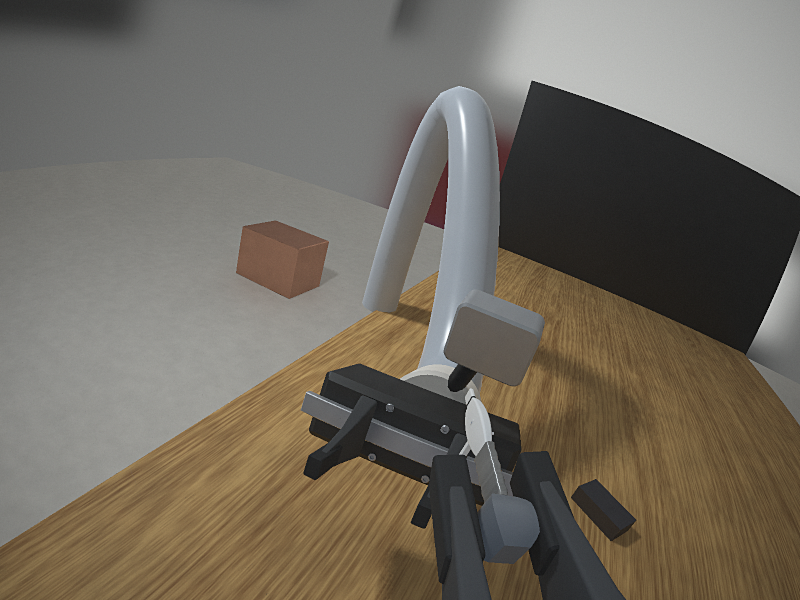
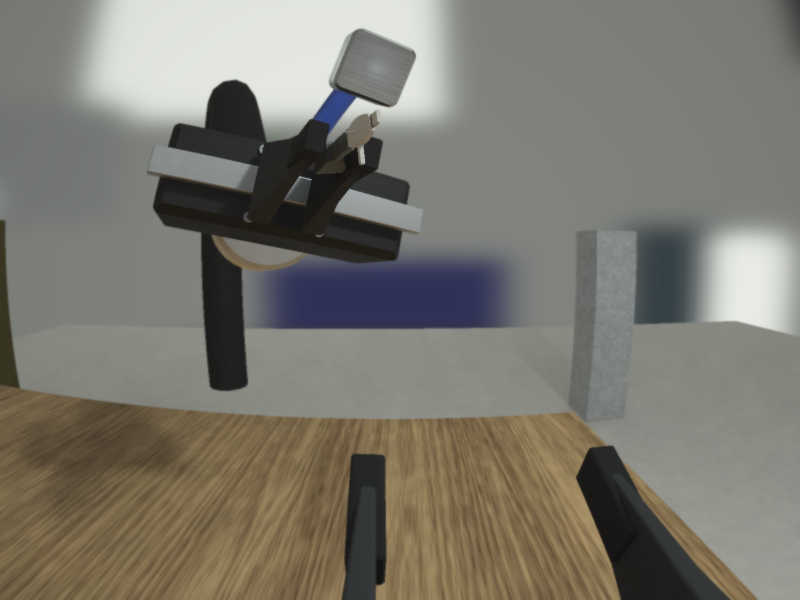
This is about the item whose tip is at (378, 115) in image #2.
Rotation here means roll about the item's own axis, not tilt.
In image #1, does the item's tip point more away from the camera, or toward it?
Away
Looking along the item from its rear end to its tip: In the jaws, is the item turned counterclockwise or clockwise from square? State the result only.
Clockwise
